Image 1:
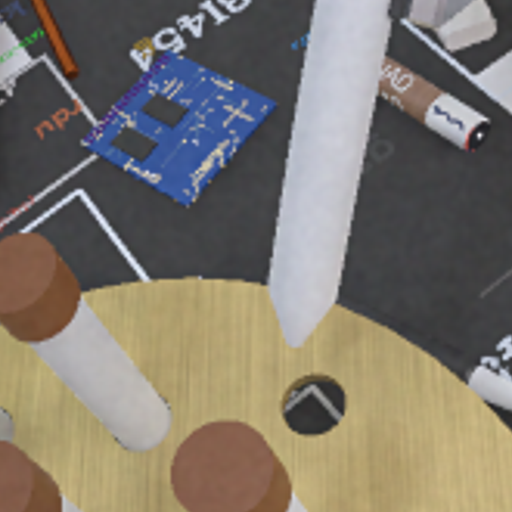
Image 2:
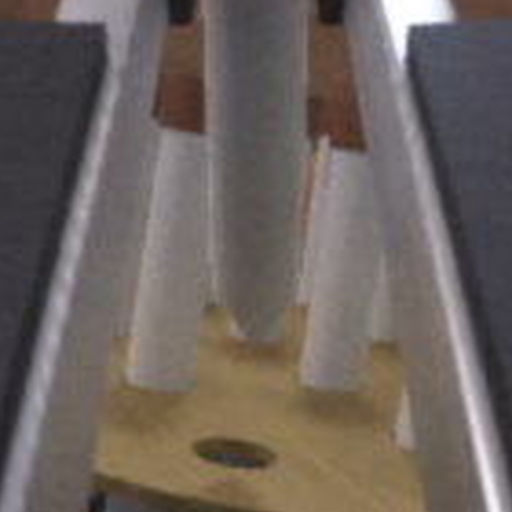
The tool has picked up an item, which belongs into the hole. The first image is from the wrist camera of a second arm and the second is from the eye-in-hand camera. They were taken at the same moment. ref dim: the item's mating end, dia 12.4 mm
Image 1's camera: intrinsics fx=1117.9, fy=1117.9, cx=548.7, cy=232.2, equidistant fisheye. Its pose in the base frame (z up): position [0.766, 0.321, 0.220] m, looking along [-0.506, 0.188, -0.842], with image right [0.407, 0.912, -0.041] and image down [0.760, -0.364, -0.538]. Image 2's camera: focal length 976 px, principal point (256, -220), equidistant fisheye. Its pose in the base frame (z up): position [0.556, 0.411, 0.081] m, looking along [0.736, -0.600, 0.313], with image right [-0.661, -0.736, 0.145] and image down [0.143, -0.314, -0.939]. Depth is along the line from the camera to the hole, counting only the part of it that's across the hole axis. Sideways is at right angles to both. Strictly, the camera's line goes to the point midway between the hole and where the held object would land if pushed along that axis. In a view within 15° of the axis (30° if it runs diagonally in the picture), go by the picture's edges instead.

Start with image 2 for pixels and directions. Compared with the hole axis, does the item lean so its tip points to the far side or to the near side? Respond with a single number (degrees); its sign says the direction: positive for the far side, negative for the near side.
+33.6
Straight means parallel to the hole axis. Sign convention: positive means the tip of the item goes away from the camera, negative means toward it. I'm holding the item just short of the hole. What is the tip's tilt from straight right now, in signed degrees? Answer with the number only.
33.6
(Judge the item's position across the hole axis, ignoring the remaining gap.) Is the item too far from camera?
No
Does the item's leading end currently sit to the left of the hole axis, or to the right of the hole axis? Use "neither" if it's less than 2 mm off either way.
neither
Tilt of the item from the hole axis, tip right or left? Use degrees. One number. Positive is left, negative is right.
-5.8
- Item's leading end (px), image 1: (294, 342)
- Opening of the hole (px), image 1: (313, 404)
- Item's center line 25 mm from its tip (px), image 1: (314, 223)
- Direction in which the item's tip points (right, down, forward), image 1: [-0.25, 0.86, 0.45]
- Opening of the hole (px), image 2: (235, 452)
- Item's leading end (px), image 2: (255, 335)
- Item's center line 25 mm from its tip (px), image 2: (255, 212)
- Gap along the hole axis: 21 mm
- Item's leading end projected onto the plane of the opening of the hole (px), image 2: (235, 460)
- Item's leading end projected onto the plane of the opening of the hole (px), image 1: (319, 390)
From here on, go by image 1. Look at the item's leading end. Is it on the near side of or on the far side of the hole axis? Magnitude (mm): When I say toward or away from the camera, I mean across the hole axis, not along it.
2 mm to the far side
